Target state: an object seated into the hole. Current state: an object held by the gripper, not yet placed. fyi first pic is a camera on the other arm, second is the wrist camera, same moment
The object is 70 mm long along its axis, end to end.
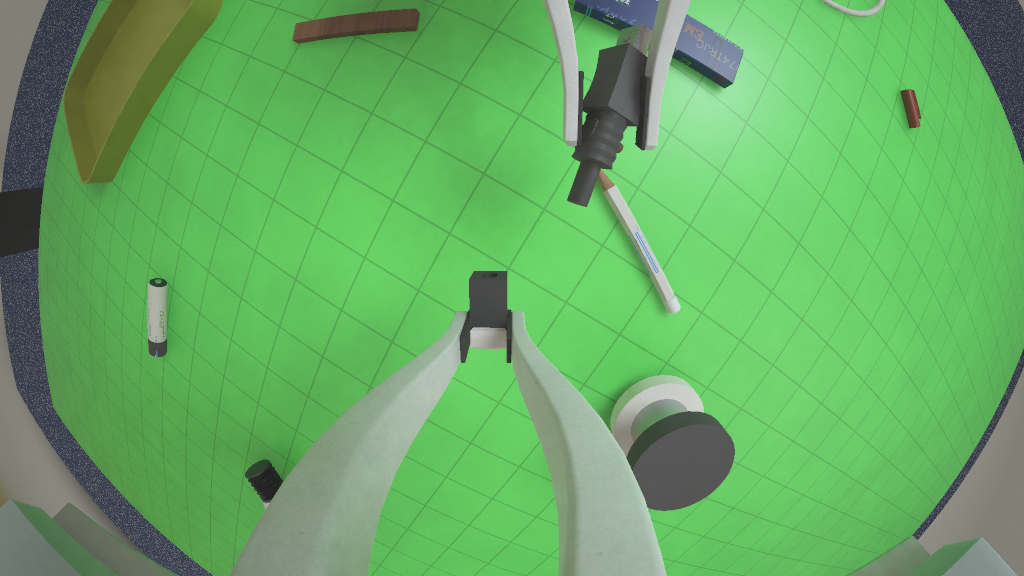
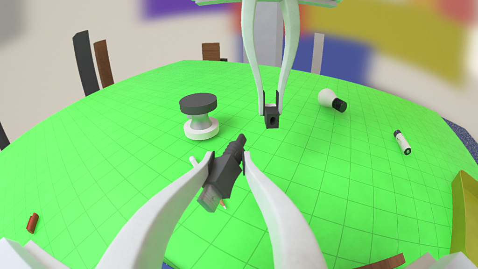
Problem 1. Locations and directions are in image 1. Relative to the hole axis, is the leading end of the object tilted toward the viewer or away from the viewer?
toward
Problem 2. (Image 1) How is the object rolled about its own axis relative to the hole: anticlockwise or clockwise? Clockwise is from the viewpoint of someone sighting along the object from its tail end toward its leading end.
anticlockwise
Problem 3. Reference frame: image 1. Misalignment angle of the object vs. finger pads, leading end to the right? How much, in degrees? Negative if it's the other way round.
-20
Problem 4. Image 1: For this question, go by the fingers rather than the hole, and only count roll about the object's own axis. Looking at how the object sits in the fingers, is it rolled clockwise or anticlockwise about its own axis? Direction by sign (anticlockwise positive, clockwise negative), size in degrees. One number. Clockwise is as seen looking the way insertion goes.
31
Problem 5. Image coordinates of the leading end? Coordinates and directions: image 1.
(576, 203)
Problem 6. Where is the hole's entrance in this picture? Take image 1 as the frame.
(489, 275)
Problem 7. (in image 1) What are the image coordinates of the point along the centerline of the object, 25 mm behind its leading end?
(601, 136)
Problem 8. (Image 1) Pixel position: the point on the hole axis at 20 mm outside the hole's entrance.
(488, 215)
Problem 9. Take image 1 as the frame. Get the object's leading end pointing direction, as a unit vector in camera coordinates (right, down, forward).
[-0.34, 0.92, 0.18]
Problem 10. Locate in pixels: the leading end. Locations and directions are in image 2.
(243, 137)
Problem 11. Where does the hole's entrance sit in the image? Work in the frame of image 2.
(272, 121)
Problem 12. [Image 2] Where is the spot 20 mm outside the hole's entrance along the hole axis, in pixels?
(276, 133)
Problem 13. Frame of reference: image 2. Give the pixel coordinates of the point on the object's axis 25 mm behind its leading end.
(232, 157)
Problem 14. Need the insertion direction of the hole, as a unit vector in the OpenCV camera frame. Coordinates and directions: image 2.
[-0.01, -0.56, 0.83]
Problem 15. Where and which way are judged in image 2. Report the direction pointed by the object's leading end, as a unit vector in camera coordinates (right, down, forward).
[0.33, -0.56, 0.76]
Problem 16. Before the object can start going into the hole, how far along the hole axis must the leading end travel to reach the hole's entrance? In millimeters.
24.2 mm
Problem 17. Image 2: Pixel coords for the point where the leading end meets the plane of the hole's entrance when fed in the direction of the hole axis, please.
(242, 122)
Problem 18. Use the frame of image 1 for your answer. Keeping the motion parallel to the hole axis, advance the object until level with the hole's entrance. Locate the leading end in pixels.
(575, 275)
